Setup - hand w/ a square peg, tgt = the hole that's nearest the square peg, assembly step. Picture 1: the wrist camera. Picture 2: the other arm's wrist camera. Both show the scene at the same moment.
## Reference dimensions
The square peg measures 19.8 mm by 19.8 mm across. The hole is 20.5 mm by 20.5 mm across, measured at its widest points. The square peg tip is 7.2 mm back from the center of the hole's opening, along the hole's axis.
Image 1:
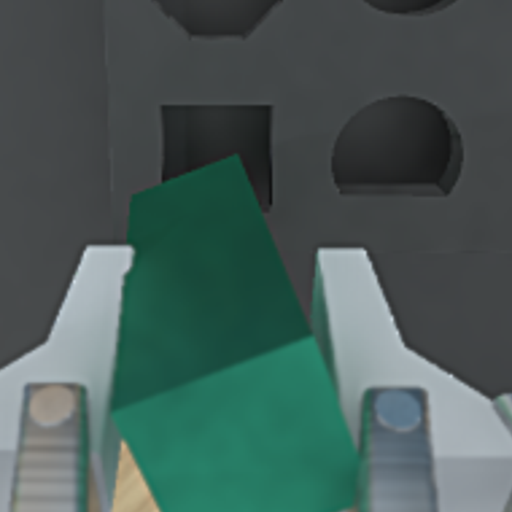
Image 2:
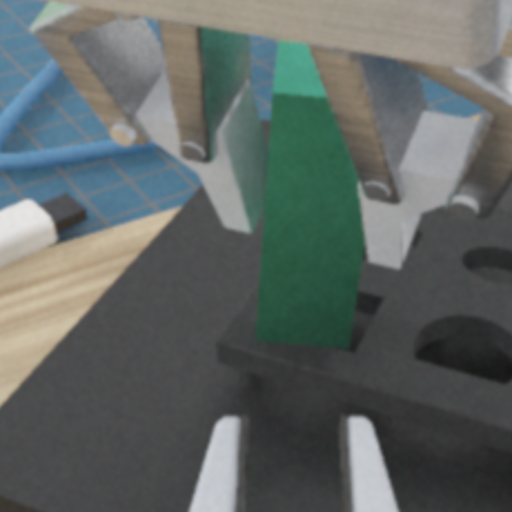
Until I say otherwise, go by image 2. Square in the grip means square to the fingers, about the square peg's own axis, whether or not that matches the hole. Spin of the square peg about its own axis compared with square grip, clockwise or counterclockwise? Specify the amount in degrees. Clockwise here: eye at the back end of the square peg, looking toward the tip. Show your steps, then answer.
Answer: Across its tip, its midline runs from (258, 308) to (348, 316)
Square in the fingers, that would run from (262, 298) to (345, 327)
So it's rolled about 21° counterclockwise
=> counterclockwise, 21°
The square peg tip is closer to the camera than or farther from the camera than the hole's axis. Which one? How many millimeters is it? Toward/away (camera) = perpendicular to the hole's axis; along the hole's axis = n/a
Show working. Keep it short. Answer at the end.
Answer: Image 2: tip at (303, 312), hole at (328, 313)
Image 1: tip at (204, 224), hole at (216, 159)
Let g be the gap along the axis, d the offset away from image 2's camera, and s the offset to the right in image 2
s ≈ -5.6 mm
In image 2 it looks 0.0 mm out along the axis: 0.75 g + 0.66 d + 0.01 s = 0.0
In image 1 it looks 11.4 mm out along the axis: 0.29 g - 0.89 d - 0.36 s = 11.4
Solving: g = 7.3 mm, d = -8.2 mm
=> closer, 8.2 mm
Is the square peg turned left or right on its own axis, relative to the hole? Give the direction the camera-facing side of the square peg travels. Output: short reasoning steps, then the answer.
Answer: Across its tip, its midline runs from (258, 308) to (348, 316)
Matched to the hole, that would run from (262, 298) to (345, 327)
So it's rolled about 21° right
=> right
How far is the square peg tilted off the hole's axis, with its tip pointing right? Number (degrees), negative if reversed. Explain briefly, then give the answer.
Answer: Tip at (303, 312)
50 mm back along its center line: (325, 117)
If it were straight, that would be at (303, 112)
The difference has a component of 22.2 px right
At about 5.33 px/mm, that's 22.2 / 5.33 = 4.2 mm
Its back end leans asin(4.2 / 50) = 5° that way, so its tip points left
=> -5
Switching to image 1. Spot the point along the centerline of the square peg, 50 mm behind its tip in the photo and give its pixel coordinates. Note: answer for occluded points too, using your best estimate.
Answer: (236, 394)
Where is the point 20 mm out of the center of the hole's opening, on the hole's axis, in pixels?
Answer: (216, 197)
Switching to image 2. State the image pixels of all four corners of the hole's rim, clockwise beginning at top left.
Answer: (304, 276), (384, 297), (354, 353), (269, 329)
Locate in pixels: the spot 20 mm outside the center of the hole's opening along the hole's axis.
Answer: (329, 244)
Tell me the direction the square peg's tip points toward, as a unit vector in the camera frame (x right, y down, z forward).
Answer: [-0.08, 0.78, 0.62]
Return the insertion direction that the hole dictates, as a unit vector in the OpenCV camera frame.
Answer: [0.01, 0.81, 0.59]
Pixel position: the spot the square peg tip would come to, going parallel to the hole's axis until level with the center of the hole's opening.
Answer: (303, 336)
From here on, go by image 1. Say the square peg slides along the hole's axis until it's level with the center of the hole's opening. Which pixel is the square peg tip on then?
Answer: (205, 209)
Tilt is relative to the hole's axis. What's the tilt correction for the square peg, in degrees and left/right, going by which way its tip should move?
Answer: 5° right
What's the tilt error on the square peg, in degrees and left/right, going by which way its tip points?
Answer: 5° left
